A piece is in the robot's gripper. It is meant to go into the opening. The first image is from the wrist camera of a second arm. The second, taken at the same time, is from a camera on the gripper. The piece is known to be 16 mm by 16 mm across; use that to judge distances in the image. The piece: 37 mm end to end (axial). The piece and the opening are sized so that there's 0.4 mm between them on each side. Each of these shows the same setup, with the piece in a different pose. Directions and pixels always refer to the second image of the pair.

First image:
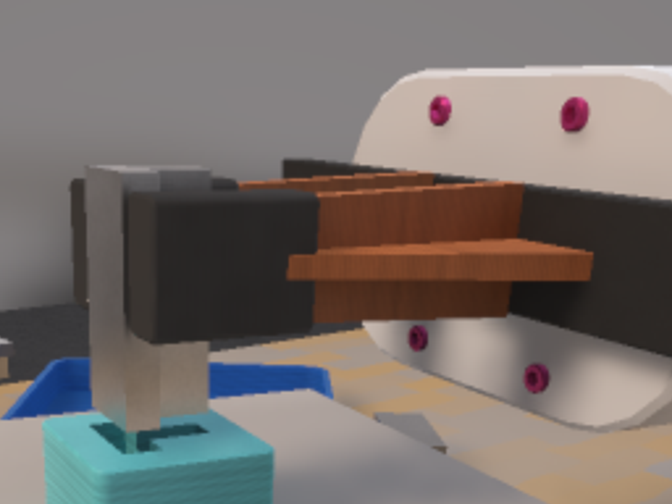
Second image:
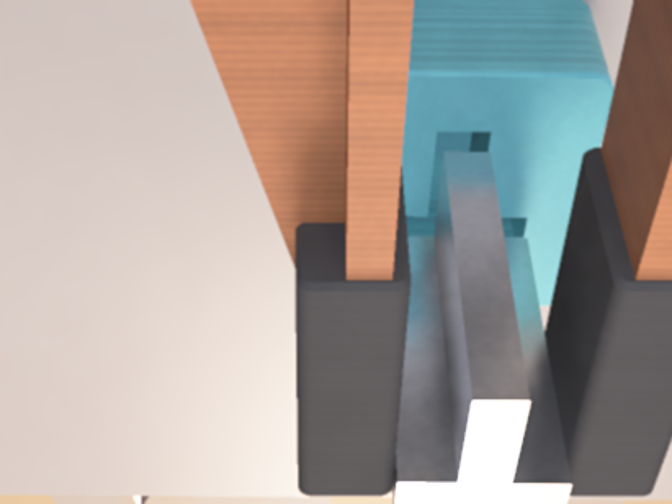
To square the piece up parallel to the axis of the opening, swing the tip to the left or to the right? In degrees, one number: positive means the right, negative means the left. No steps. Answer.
-0.1
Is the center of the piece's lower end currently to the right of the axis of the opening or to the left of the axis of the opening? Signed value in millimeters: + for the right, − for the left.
0.1
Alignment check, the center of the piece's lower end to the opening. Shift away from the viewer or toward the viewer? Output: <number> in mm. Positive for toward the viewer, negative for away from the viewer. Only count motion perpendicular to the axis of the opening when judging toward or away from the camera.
-0.1

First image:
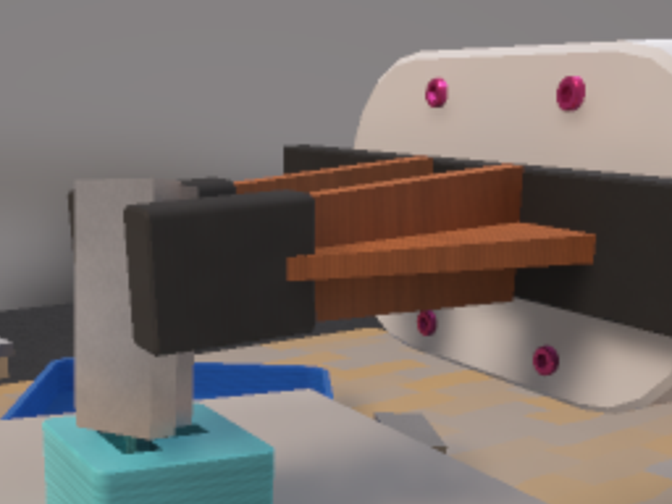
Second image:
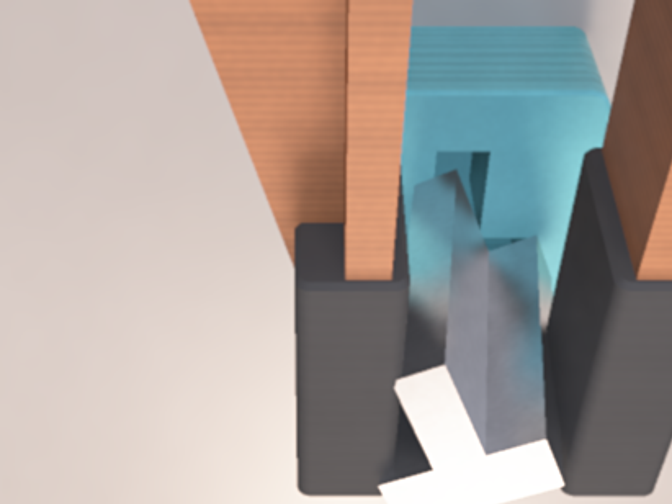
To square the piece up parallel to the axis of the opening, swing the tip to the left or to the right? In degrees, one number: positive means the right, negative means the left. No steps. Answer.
-5.7
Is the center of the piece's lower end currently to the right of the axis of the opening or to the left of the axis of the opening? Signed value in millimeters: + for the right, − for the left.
0.2
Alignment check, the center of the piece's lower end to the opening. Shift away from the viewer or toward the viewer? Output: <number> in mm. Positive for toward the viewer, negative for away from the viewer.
1.6

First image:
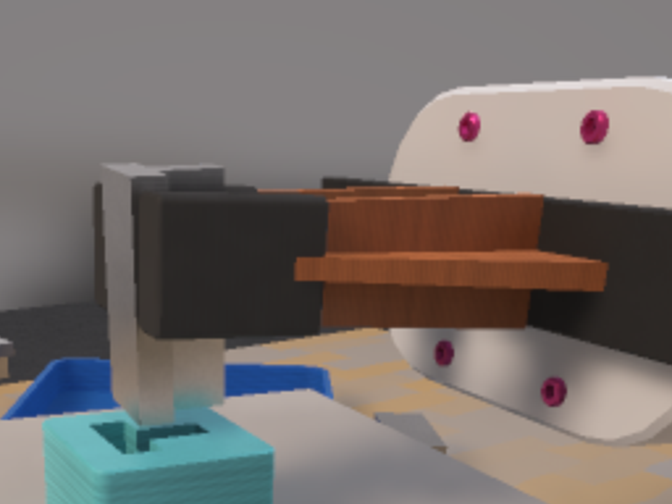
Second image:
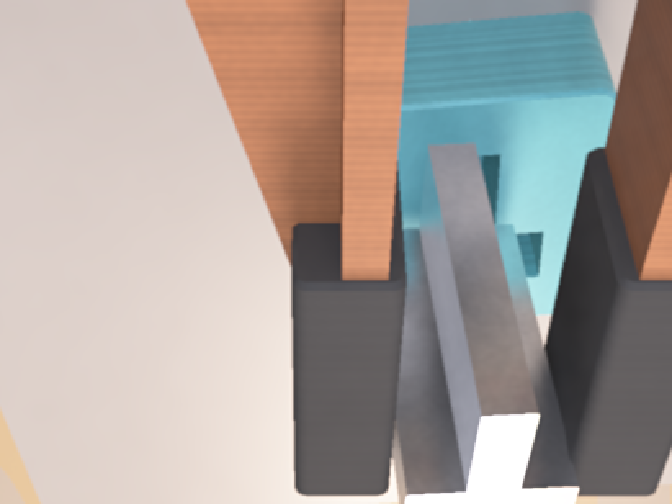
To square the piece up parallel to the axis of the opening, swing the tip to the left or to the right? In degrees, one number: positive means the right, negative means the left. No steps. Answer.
1.8
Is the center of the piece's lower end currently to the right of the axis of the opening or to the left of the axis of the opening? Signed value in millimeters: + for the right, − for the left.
-2.7
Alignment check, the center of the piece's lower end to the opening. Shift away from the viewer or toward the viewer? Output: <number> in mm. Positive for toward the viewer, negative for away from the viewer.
-5.0
